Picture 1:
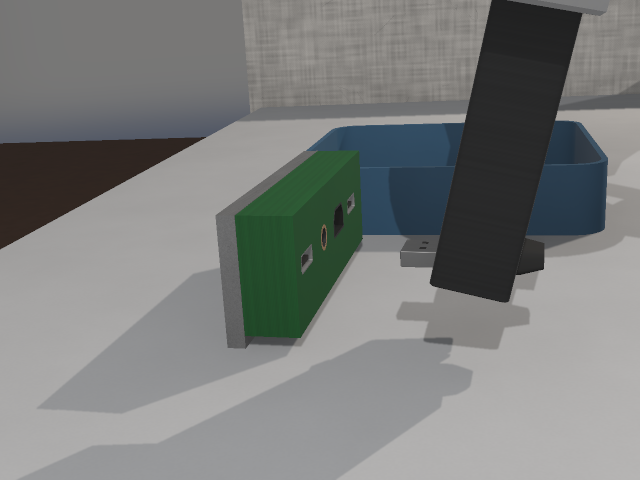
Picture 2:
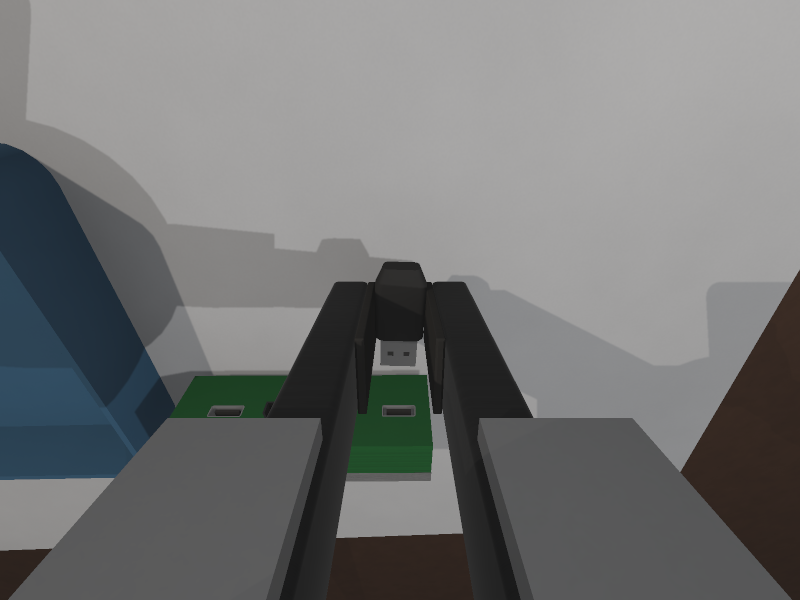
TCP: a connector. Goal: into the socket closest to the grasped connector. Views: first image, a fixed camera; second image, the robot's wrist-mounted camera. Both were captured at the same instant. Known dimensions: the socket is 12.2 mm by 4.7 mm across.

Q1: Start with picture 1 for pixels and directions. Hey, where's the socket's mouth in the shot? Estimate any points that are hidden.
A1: [306, 258]
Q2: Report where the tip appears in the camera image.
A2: [403, 252]
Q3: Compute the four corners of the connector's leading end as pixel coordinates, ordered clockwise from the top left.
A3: [406, 239], [407, 254], [400, 267], [399, 251]
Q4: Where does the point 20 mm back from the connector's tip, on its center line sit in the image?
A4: [477, 254]
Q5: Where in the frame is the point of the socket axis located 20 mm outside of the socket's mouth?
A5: [376, 260]
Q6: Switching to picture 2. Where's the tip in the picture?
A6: [397, 361]
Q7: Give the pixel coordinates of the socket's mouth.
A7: [398, 410]
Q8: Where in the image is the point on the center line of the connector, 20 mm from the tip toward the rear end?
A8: [399, 314]
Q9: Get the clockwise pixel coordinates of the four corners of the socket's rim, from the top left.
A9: [383, 406], [414, 405], [414, 415], [382, 415]
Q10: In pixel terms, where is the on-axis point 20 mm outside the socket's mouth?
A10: [398, 373]
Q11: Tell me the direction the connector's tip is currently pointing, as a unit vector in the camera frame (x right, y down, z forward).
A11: [-0.03, 0.83, 0.55]
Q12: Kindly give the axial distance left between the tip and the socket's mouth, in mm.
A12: 27.7
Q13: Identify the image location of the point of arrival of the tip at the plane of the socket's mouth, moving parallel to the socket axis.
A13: [398, 415]
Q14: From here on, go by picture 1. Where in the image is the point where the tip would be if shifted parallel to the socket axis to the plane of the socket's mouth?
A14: [306, 251]
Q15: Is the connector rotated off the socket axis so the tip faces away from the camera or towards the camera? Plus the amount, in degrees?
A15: 2 deg away
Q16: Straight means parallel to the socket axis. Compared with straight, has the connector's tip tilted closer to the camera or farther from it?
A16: Farther from the camera.
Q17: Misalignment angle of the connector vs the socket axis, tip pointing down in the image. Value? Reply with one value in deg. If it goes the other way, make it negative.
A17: -1
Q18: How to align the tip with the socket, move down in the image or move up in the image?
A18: Down
